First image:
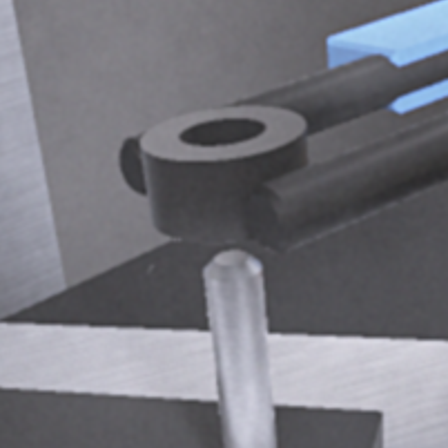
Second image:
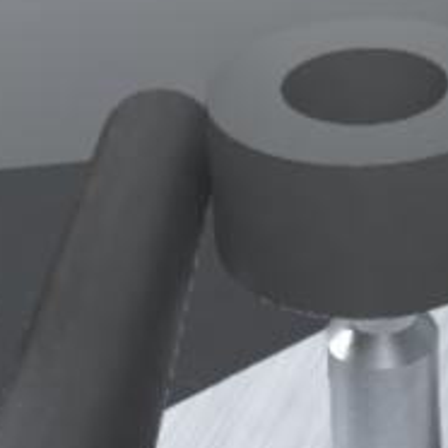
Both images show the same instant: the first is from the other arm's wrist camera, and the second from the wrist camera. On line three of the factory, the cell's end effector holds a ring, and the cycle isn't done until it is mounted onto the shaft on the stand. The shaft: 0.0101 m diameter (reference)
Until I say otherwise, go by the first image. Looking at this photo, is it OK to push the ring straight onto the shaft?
Yes. It's lined up and straight, so push it straight on.
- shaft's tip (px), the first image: [231, 258]
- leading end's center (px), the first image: [230, 211]
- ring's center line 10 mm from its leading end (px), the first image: [224, 154]
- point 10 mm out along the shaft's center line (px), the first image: [226, 203]
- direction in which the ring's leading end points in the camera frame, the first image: [0.12, 0.86, 0.50]
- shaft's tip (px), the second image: [381, 313]
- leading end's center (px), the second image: [370, 228]
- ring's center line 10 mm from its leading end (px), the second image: [366, 124]
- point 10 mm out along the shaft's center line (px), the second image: [378, 214]
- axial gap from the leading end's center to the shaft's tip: 8.7 mm
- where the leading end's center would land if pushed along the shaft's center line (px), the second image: [373, 315]
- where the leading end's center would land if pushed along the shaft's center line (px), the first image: [235, 258]
